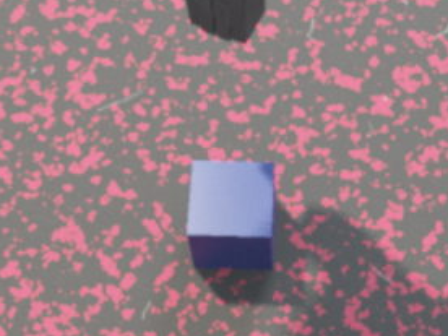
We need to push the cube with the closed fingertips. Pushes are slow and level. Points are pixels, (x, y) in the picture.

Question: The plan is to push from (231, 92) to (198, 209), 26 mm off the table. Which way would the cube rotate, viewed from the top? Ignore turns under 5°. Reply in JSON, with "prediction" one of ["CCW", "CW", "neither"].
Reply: {"prediction": "CCW"}

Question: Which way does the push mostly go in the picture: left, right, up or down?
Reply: down
